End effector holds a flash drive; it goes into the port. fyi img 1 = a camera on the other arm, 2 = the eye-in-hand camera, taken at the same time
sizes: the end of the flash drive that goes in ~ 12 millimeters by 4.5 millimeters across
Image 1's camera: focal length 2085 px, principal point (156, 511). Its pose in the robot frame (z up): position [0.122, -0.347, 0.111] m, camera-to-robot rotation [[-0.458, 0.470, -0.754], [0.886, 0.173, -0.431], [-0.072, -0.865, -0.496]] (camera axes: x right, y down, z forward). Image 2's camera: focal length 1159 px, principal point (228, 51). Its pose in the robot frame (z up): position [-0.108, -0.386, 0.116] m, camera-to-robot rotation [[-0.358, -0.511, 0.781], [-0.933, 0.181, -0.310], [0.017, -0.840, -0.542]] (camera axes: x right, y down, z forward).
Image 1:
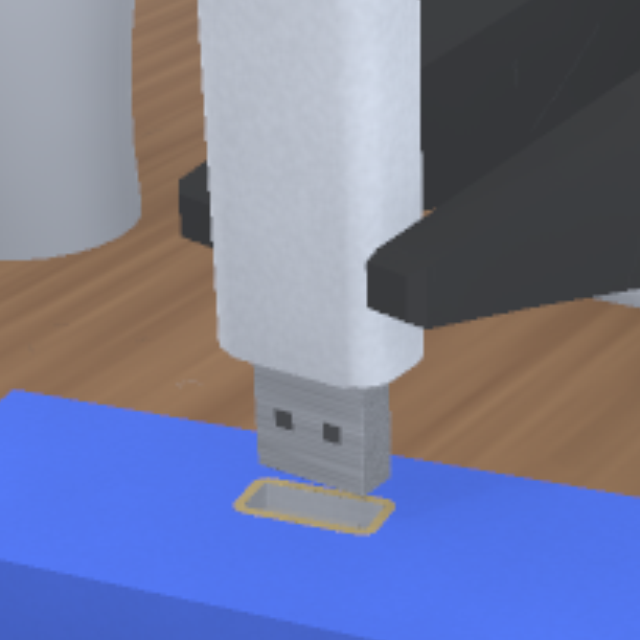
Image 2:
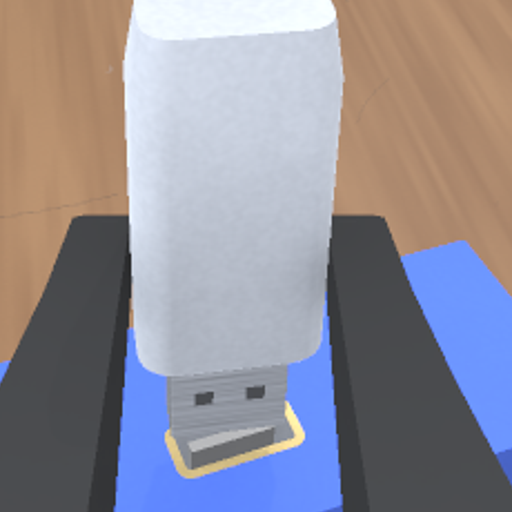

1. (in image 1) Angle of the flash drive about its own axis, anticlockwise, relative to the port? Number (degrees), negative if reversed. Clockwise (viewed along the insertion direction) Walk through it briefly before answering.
Across its lower end, its midline runs from (271, 455) to (378, 488)
Matched to the port, that would run from (264, 461) to (385, 482)
So it's rolled about 12° clockwise
Answer: -12

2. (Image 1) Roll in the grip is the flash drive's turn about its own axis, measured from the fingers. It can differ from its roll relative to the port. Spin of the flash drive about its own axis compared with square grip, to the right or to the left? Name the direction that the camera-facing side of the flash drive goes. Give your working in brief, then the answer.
Across its lower end, its midline runs from (271, 455) to (378, 488)
Square in the fingers, that would run from (278, 451) to (371, 492)
So it's rolled about 9° to the right
Answer: Right

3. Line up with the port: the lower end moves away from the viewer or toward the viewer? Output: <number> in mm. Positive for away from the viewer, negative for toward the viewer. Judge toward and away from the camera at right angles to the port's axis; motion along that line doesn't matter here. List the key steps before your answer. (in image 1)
Image 1: lower end at (324, 471), port at (313, 505)
Image 2: lower end at (225, 415), port at (234, 436)
Let g be the gap along the axis, d the offset away from image 1's camera, and s the offset to the right in image 1
s ≈ 1.1 mm
In image 1 it looks 3.1 mm out along the axis: 0.87 g + 0.5 d = 3.1
In image 2 it looks 2.0 mm out along the axis: 0.63 g - 0.53 d - 0.57 s = 2.0
Solving: g = 3.8 mm, d = -0.4 mm
Answer: +0.4

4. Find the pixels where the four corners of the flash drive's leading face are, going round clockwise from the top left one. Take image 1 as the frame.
(257, 465), (285, 445), (392, 478), (364, 499)

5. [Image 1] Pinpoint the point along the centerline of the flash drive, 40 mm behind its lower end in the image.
(308, 47)

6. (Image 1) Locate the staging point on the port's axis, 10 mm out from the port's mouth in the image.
(309, 410)

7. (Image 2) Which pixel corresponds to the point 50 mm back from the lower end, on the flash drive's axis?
(234, 7)

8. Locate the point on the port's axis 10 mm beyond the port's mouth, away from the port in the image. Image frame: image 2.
(236, 372)

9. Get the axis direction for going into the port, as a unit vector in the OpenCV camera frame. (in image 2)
[-0.02, 0.84, 0.54]

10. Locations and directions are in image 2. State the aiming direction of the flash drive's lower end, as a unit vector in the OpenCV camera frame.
[-0.02, 0.84, 0.54]

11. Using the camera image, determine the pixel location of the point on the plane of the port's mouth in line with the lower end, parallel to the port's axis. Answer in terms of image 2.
(224, 439)

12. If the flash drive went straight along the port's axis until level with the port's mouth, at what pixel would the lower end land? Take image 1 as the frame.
(325, 507)
